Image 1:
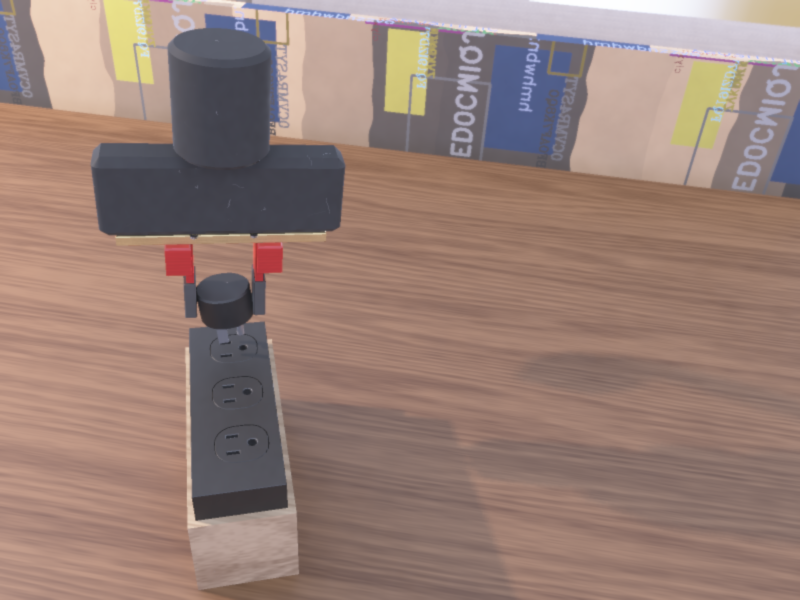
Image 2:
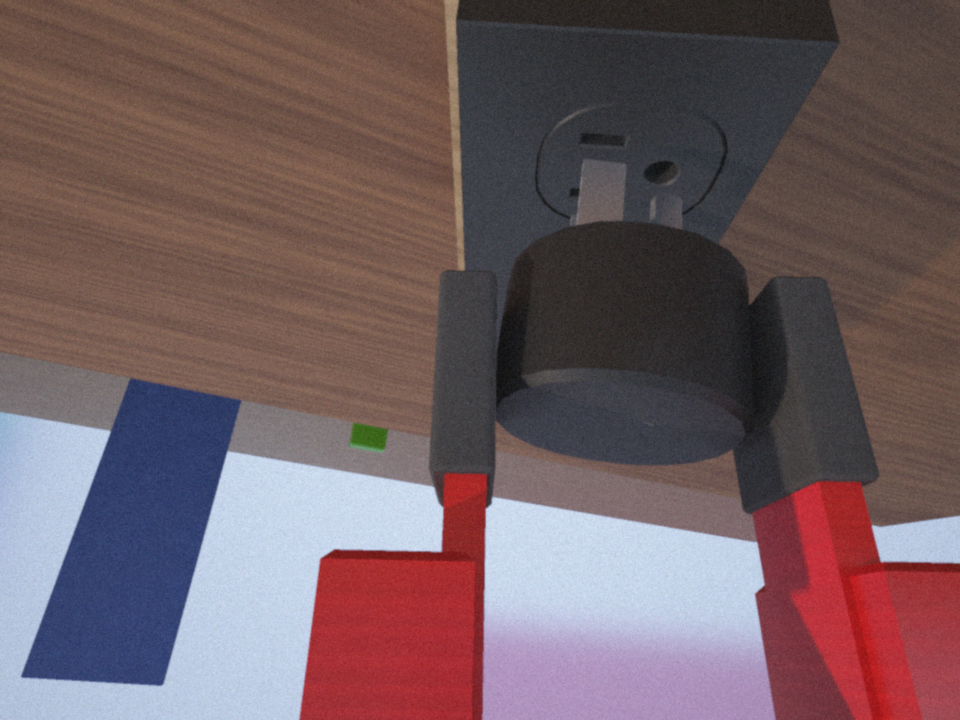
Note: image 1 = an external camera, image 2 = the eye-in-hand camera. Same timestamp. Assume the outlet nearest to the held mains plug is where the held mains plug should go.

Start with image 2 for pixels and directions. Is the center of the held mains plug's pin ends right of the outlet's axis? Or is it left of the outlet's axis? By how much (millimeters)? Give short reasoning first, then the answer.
Tip at (629, 196), outlet at (626, 172)
Gap along the axis ≈ 8.3 mm
Pushed straight in, it lands at (627, 156)
Its miss has a component of 1.8 px right
Scale that way ≈ 6.17 px/mm
Offset = 1.8 / 6.17 = 0.3 mm
So: Right, 0.3 mm
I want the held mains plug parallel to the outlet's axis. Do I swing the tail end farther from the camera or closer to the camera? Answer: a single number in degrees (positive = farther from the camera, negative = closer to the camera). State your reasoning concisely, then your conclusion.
If it were straight, the held mains plug would be seen about 49° from end-on
It's seen about 48° from end-on
Its tail end leans 49 - 48 = 1° closer to the camera, so its tip points farther from the camera
So: 1
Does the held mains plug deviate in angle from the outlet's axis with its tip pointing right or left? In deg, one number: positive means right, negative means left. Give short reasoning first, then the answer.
Tip at (629, 196)
30 mm back along its center line: (618, 364)
If it were straight, that would be at (634, 366)
The difference has a component of 15.8 px left
At about 7.48 px/mm, that's 15.8 / 7.48 = 2.1 mm
Its tail end leans asin(2.1 / 30) = 4° that way, so its tip points right
So: 4
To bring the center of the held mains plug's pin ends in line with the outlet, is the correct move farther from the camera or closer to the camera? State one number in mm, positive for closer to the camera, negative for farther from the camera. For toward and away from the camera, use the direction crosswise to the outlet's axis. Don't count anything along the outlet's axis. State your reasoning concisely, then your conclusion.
Image 2: tip at (629, 196), outlet at (626, 172)
Image 1: tip at (231, 335), outlet at (233, 348)
Let g be the gap along the axis, d the offset away from image 2's camera, and s the offset to the right in image 2
s ≈ 0.3 mm
In image 2 it looks 3.7 mm out along the axis: 0.73 g + 0.68 d = 3.7
In image 1 it looks 8.6 mm out along the axis: 0.76 g - 0.63 d + 0.15 s = 8.6
Solving: g = 8.3 mm, d = -3.5 mm
So: -3.5
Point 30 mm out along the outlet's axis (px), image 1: (230, 312)
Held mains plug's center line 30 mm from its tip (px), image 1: (224, 298)
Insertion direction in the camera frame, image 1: [-0.05, 0.80, 0.60]
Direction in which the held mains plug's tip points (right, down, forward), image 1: [0.02, 0.79, 0.62]
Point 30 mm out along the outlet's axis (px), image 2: (630, 326)
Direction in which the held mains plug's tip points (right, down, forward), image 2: [0.16, -0.89, 0.43]
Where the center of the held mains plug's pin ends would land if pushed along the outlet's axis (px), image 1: (232, 344)
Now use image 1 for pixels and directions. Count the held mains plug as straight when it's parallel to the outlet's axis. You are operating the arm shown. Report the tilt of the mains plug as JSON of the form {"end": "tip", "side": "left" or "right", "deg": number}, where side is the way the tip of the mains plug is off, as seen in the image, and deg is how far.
{"end": "tip", "side": "right", "deg": 4}
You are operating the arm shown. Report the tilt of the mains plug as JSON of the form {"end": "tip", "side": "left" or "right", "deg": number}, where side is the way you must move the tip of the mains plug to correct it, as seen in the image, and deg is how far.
{"end": "tip", "side": "left", "deg": 4}
